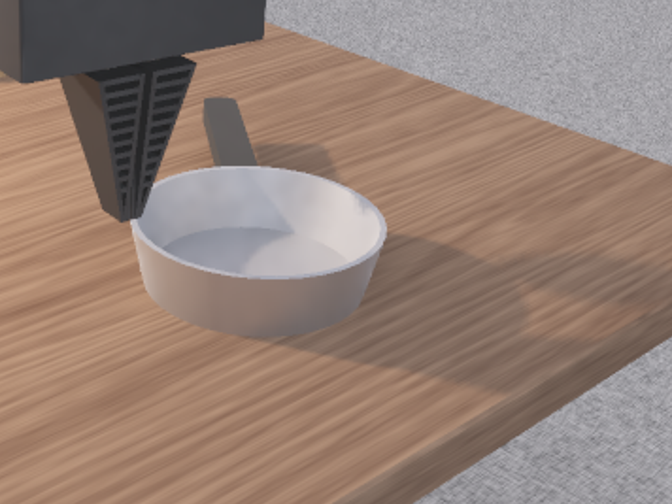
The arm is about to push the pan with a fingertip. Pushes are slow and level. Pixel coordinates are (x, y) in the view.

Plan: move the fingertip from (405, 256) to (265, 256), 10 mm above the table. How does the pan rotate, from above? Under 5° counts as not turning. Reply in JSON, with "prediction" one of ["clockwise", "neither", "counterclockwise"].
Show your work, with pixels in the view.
In the view, it goes mostly left.
The center of mass is at (252, 249). Projected to the push's height, it's at (252, 255).
The push's line passes through the center of mass.
Pushing left, through the center of mass, slides it with almost no turn.
Answer: {"prediction": "neither"}
